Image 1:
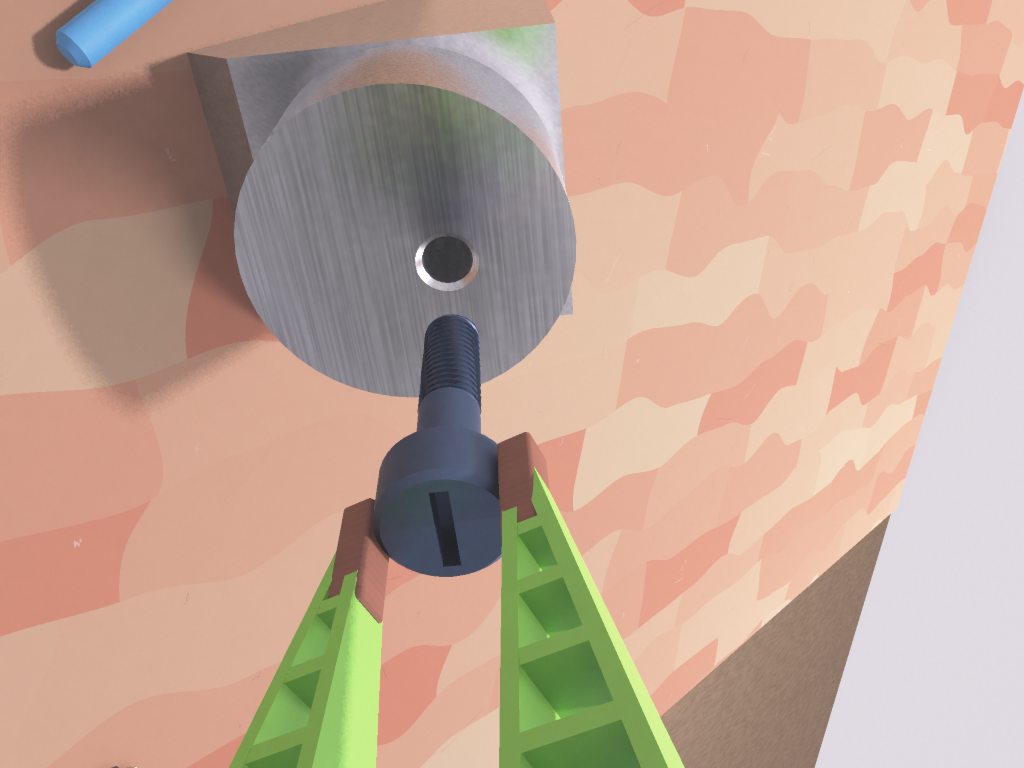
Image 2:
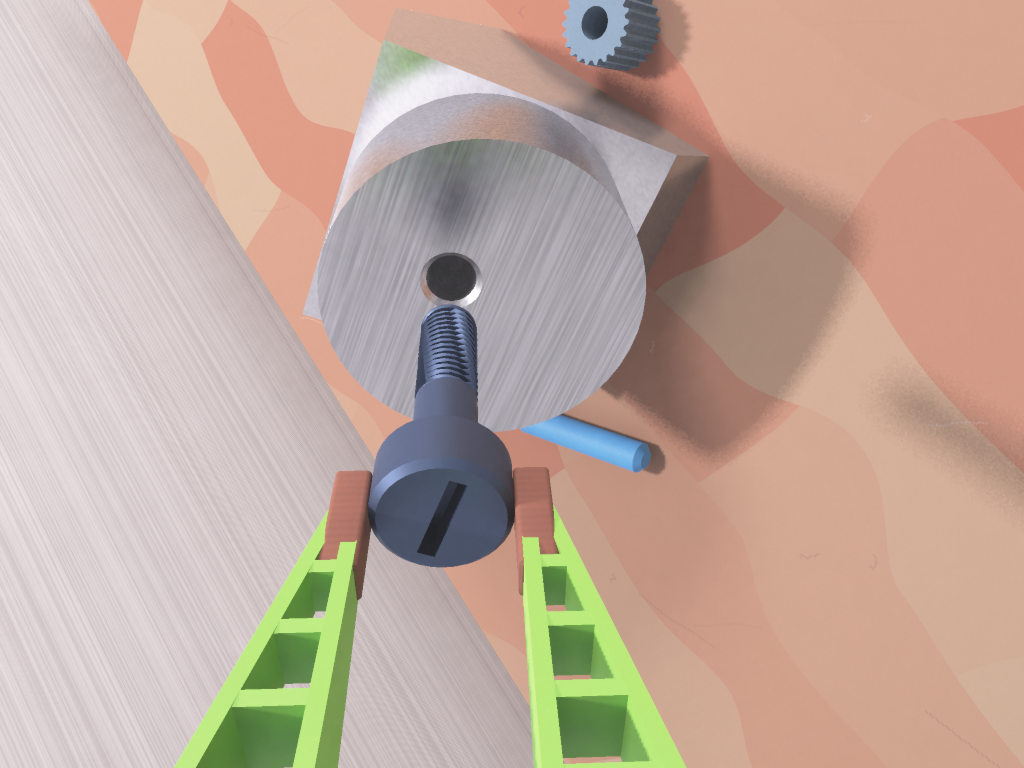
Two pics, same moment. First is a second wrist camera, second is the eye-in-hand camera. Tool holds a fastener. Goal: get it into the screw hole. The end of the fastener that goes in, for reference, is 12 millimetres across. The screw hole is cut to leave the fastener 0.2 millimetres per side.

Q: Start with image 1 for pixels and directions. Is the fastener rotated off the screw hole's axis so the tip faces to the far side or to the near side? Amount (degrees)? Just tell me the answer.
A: 0 degrees
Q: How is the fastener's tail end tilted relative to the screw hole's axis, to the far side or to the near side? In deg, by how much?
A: 0 degrees
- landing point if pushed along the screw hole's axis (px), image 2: (451, 266)
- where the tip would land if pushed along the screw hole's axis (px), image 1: (454, 275)
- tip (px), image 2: (449, 327)
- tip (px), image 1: (452, 337)
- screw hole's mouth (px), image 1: (447, 262)
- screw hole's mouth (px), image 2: (451, 281)
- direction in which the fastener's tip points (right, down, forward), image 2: [-0.04, -0.55, 0.83]
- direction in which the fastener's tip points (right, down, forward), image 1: [-0.04, -0.55, 0.84]
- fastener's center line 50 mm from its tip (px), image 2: (443, 478)
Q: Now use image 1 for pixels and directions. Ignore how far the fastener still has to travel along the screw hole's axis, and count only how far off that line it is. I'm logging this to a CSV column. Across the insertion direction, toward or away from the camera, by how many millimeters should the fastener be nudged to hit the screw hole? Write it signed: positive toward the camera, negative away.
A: 3.4
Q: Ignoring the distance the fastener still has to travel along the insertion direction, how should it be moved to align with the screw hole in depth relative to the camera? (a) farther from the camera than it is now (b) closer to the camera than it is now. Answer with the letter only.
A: b
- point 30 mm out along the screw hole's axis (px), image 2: (448, 343)
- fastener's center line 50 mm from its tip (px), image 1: (446, 488)
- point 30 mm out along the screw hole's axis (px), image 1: (444, 323)
